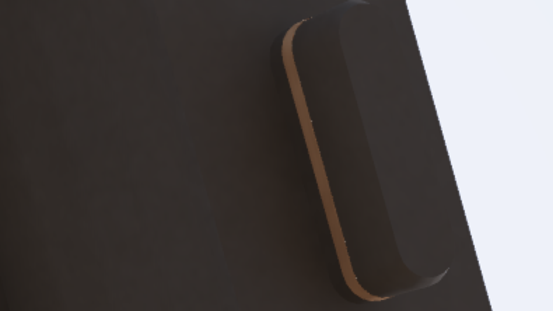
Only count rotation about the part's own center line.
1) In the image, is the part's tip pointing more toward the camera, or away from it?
Toward

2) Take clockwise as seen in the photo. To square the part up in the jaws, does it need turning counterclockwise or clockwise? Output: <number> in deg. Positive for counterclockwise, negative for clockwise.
31
